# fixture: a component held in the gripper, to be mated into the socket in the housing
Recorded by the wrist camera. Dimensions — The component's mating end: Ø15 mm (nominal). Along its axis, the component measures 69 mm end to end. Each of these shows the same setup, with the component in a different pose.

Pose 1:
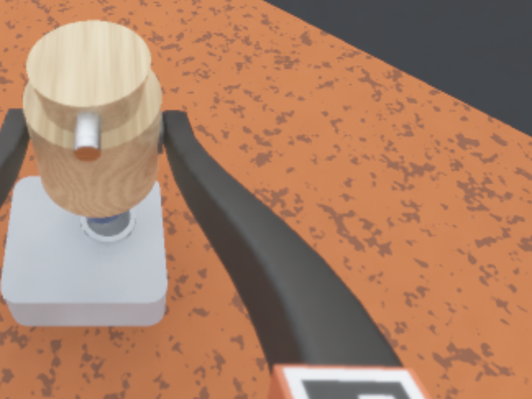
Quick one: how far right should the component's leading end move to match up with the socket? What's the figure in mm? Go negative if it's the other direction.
1.7
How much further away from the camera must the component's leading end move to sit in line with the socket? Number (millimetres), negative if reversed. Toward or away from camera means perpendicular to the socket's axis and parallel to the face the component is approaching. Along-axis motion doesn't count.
5.8
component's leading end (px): (102, 205)
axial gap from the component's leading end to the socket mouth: 17.4 mm

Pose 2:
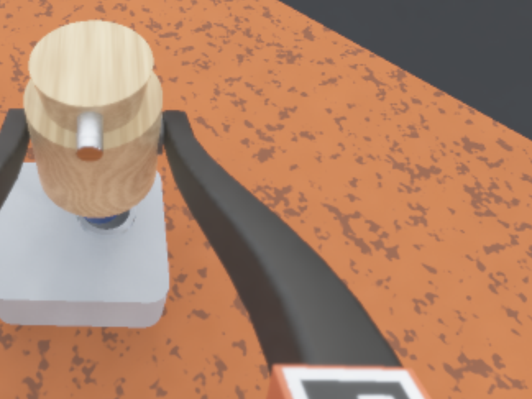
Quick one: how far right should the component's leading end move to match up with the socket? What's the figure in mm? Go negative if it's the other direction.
2.2
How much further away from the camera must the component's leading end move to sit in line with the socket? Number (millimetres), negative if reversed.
0.2
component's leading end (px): (99, 205)
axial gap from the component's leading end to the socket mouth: 1.6 mm

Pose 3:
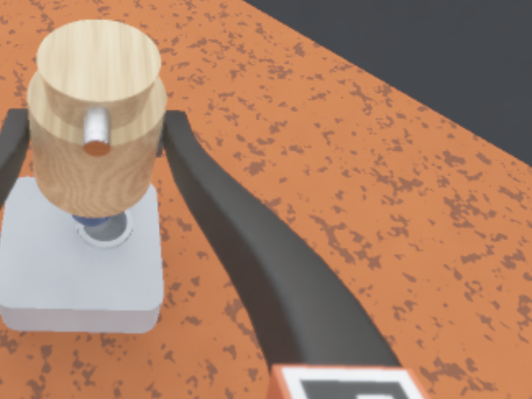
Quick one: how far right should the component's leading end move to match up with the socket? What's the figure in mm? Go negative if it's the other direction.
5.0
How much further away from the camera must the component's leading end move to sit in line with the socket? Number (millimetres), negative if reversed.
4.2
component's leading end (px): (91, 208)
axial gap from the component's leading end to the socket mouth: 15.6 mm
